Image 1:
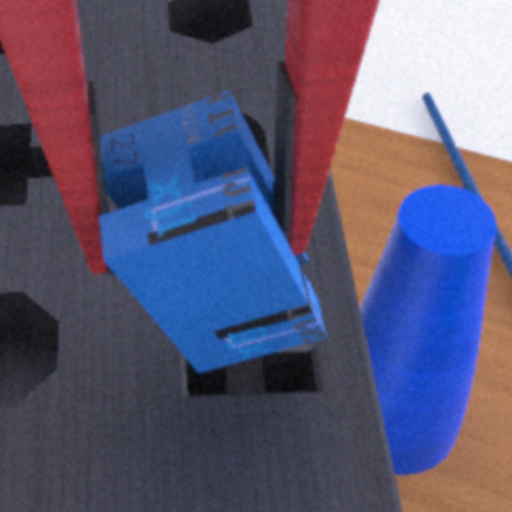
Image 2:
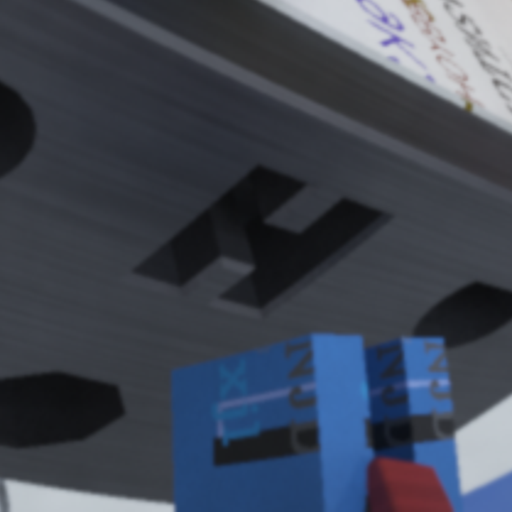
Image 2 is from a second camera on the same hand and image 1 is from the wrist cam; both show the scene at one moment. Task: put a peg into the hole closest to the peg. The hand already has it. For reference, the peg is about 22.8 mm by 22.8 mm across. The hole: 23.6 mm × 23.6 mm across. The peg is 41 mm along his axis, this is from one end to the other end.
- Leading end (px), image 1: (250, 298)
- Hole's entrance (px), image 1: (246, 336)
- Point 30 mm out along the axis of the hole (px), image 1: (251, 236)
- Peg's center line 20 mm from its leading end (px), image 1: (213, 243)
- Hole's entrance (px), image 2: (261, 250)
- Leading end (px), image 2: (307, 357)
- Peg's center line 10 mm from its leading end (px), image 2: (314, 438)
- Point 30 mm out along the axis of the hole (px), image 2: (323, 458)
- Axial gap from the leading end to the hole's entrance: 15.9 mm
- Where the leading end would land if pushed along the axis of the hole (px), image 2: (275, 255)
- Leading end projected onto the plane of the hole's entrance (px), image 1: (247, 348)
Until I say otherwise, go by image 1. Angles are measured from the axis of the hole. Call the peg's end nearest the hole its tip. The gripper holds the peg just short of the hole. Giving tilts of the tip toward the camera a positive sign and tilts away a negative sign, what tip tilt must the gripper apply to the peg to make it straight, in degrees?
+9°
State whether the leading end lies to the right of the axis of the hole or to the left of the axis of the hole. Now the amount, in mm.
0.4 mm right
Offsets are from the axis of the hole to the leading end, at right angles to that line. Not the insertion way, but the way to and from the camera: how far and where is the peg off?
2.6 mm too close to the camera
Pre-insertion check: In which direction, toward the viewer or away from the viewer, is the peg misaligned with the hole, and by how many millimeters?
Toward the viewer, 2.6 mm
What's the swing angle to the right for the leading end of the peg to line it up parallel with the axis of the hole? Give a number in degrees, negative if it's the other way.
-18
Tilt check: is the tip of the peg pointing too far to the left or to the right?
right
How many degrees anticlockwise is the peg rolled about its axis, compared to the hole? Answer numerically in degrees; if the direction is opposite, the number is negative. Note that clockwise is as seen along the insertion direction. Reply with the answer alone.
4
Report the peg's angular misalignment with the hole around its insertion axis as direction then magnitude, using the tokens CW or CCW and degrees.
CCW 4
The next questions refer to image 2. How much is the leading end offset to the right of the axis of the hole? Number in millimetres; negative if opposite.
1.6
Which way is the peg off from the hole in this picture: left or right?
right
